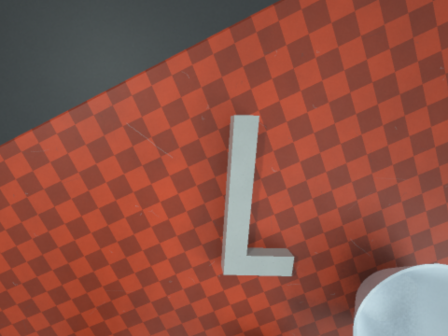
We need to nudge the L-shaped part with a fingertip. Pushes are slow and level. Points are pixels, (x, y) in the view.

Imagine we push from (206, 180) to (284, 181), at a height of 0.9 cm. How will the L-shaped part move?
It slides, and turns clockwise by about 40° (seen from above).
